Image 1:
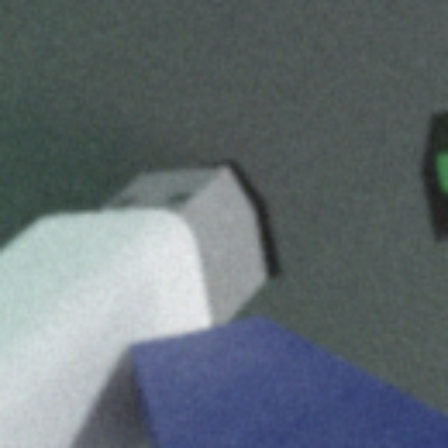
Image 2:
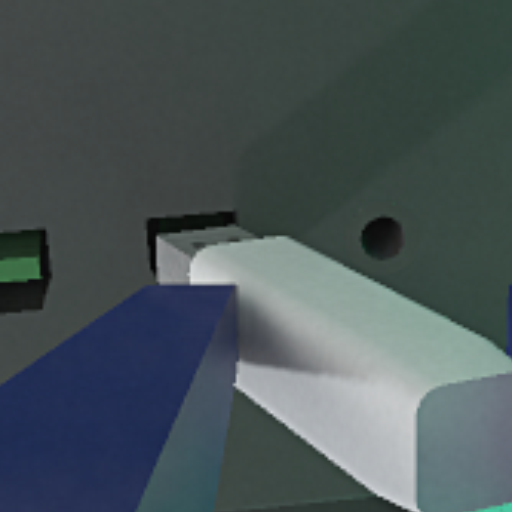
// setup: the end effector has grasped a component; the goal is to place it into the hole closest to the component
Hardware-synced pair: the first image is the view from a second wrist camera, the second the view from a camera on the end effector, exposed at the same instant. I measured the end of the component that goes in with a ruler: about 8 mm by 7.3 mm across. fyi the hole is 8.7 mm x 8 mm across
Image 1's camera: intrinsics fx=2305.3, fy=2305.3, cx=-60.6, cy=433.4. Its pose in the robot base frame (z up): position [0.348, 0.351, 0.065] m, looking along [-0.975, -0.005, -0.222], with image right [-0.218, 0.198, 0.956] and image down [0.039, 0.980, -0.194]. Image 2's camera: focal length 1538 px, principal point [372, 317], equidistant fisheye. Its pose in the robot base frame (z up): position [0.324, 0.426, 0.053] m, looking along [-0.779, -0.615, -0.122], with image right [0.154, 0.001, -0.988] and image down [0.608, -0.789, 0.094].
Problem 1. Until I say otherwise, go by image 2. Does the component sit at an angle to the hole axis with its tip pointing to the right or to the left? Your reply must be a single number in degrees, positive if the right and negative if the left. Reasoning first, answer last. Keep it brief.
Tip at [196, 267]
50 mm back along its center line: [465, 437]
If it were straight, that would be at [225, 486]
The difference has a component of 247.6 px to the right
At about 15.26 px/mm, that's 247.6 / 15.26 = 16.2 mm
Its rear end leans asin(16.2 / 50) = 19° that way, so its tip points to the left
Answer: -19

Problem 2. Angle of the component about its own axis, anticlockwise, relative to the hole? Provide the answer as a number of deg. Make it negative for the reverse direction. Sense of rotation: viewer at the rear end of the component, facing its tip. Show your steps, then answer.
Across its tip, its midline runs from [194, 229] to [197, 304]
Matched to the hole, that would run from [192, 230] to [199, 303]
So it's rolled about 3° clockwise
Answer: -3

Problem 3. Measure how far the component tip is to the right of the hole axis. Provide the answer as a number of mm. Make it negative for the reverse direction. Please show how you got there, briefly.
Tip at [196, 267], hole at [194, 255]
Gap along the axis ≈ 1.4 mm
Pushed straight in, it lands at [195, 263]
Its miss has a component of 0.0 px to the right
Scale that way ≈ 10.45 px/mm
Offset = 0.0 / 10.45 = 0.0 mm
Answer: 0.0

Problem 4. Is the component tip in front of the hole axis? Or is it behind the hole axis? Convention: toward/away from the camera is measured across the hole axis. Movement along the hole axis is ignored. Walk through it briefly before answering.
Image 2: tip at [196, 267], hole at [194, 255]
Image 1: tip at [196, 225], hole at [200, 230]
Let g be the gap along the axis, d the offset away from image 2's camera, and s the offset to the right in image 2
s ≈ 0.0 mm
In image 2 it looks 1.1 mm out along the axis: 0.28 g + 0.96 d = 1.1
In image 1 it looks -0.3 mm out along the axis: 0.28 g - 0.89 d + 0.36 s = -0.3
Solving: g = 1.3 mm, d = 0.8 mm
Answer: behind
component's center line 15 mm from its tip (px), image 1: [102, 316]
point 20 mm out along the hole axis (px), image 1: [187, 334]
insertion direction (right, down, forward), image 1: [0.14, -0.36, 0.92]
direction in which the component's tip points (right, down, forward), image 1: [0.44, -0.41, 0.80]
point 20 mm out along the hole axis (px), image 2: [203, 321]
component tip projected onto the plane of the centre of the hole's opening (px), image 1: [197, 219]
